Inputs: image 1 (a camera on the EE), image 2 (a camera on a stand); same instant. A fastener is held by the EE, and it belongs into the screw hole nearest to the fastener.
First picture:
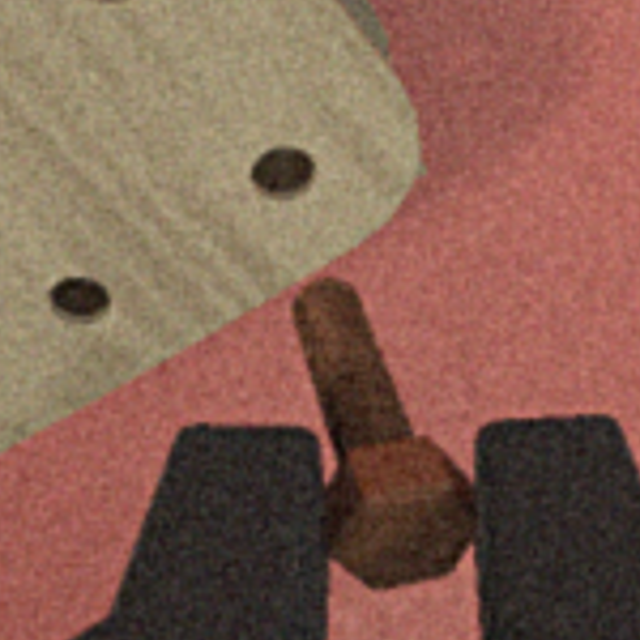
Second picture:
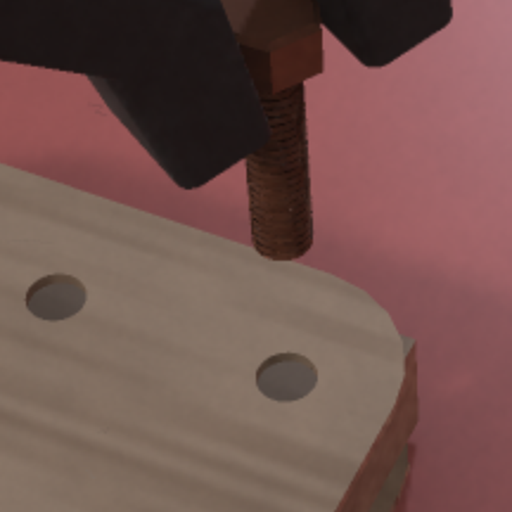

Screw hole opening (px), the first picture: [283, 174]
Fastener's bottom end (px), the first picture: [325, 305]
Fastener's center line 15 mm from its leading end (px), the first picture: [365, 420]
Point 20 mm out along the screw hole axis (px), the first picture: [309, 308]
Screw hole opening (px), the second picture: [286, 377]
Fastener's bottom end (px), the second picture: [283, 241]
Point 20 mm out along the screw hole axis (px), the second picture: [273, 250]
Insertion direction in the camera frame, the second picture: [-0.03, 0.61, 0.80]
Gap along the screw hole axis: 20.2 mm
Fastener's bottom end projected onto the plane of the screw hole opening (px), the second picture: [295, 369]
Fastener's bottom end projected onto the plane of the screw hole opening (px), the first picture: [297, 170]

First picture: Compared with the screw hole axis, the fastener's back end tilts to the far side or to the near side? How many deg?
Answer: 4° to the near side

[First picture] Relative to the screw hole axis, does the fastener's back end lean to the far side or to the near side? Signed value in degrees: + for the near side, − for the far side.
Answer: 4

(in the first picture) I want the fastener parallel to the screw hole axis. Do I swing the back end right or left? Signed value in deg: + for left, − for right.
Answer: 4

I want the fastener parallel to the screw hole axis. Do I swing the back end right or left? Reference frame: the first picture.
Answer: Left

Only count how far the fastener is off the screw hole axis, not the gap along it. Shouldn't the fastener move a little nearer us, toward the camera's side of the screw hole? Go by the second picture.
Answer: Yes

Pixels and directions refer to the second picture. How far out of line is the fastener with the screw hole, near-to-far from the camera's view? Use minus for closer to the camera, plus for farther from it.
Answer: +0.9 mm
